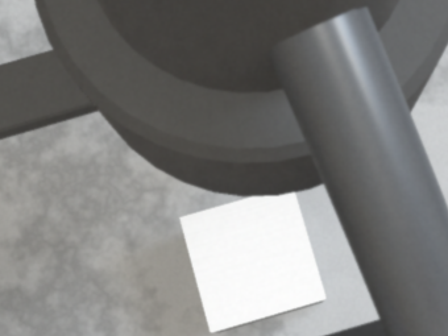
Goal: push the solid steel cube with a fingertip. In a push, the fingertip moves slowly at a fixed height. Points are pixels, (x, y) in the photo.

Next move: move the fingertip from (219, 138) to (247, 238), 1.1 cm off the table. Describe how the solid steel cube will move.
It slides along with almost no turn.
